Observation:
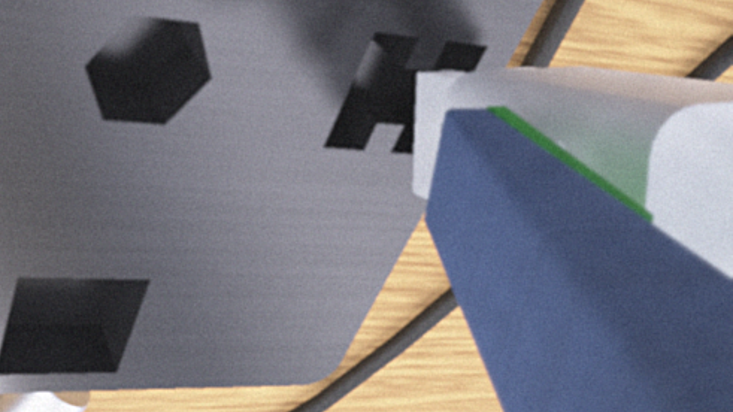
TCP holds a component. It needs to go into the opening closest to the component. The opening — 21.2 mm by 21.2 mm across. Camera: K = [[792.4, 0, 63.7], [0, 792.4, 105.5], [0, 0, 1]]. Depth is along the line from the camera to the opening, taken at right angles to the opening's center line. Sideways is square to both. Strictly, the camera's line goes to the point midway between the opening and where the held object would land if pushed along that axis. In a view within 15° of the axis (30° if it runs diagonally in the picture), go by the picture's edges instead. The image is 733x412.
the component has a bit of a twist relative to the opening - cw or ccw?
ccw

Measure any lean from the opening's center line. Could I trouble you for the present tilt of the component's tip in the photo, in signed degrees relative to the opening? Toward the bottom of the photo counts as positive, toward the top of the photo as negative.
+16.8°

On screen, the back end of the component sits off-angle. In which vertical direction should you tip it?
Down

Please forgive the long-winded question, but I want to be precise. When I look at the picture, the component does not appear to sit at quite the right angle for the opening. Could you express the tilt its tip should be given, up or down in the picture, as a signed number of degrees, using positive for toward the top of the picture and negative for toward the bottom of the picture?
+16.8°

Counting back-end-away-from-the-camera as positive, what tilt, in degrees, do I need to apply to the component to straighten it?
17.1 degrees

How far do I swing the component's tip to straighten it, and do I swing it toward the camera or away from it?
17.1°, toward the camera

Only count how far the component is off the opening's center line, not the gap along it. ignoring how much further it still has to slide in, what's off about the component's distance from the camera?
it's too far

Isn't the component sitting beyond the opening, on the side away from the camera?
Yes

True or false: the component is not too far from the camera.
False
